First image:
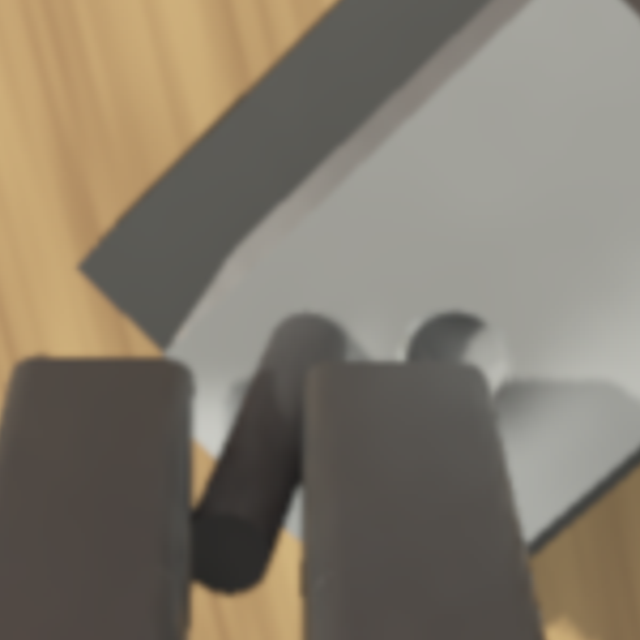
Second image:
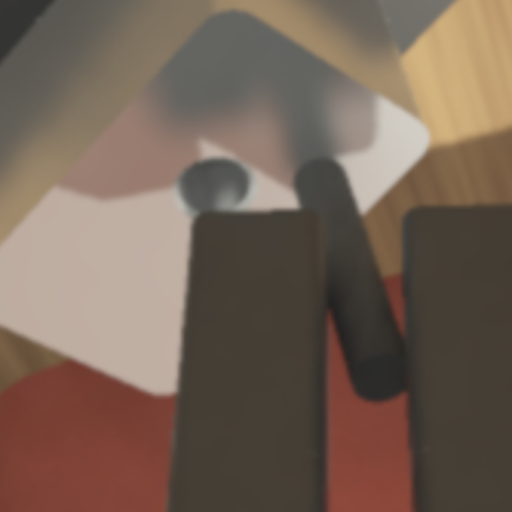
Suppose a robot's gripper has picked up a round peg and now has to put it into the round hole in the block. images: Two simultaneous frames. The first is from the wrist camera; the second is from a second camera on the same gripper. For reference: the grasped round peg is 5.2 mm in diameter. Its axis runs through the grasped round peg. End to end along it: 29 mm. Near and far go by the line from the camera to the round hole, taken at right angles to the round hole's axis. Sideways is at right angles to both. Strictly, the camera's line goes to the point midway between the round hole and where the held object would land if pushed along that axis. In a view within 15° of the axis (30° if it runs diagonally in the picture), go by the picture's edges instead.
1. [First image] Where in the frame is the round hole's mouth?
(454,362)
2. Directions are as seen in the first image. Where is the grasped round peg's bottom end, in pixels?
(308,349)
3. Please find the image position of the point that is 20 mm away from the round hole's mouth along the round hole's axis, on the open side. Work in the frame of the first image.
(419,472)
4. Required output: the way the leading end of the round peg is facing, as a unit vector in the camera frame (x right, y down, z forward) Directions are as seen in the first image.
[0.17, -0.41, 0.90]
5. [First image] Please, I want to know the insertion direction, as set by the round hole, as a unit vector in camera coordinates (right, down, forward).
[0.16, -0.32, 0.93]
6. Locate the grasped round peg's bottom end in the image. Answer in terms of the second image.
(320,181)
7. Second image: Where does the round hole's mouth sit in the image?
(215,189)
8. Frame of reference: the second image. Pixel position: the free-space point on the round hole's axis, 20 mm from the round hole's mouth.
(247,340)
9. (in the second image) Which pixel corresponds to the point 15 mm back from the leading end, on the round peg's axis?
(350,277)
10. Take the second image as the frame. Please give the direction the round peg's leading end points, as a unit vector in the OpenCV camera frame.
[-0.24, -0.61, 0.75]
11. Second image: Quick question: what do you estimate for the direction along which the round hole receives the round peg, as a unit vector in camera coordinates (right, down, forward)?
[-0.24, -0.68, 0.69]
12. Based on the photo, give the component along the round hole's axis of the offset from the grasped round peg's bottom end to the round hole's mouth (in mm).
0.4 mm
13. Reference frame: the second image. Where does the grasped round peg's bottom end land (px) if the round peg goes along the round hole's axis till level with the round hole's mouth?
(319,179)
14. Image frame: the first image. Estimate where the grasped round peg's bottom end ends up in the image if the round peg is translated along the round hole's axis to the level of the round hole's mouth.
(309,347)
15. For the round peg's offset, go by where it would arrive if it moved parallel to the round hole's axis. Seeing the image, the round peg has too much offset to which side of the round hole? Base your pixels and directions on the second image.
The right
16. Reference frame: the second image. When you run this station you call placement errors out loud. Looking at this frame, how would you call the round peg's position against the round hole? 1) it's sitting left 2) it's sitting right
2
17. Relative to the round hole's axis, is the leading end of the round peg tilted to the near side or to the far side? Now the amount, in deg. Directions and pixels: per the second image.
far side, 5°
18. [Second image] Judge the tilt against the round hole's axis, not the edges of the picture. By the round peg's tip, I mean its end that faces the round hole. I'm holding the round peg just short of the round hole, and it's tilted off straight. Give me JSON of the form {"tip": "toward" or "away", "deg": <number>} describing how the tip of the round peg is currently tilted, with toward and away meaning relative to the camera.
{"tip": "away", "deg": 5}
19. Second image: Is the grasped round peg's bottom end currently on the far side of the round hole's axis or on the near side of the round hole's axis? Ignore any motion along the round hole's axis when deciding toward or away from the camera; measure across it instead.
far side
